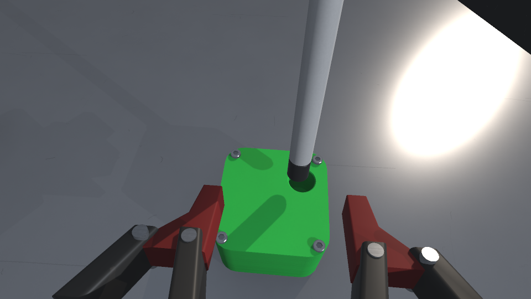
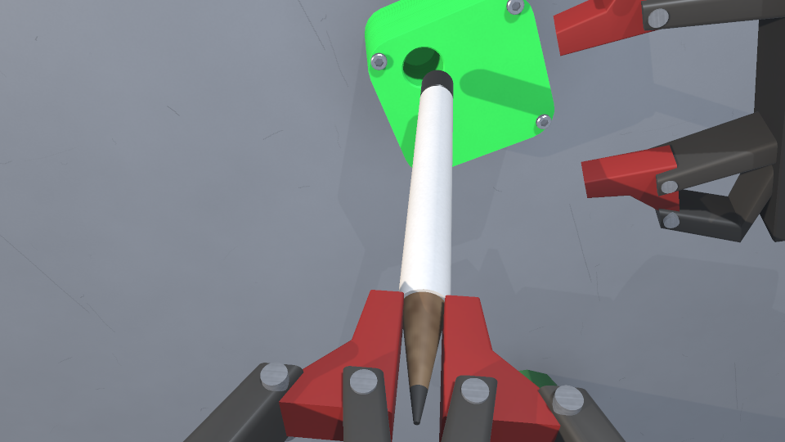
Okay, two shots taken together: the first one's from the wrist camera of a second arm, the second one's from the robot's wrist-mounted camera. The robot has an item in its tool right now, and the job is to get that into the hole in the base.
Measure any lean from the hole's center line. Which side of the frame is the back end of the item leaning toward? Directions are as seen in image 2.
Left
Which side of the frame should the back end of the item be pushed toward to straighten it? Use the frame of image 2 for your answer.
Right
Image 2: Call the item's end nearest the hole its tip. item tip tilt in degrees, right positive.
10
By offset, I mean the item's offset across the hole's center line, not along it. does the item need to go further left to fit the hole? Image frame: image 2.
yes
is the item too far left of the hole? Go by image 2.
no
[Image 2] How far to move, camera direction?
3.2 mm toward the camera.
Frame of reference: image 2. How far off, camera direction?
3.2 mm too far from the camera.
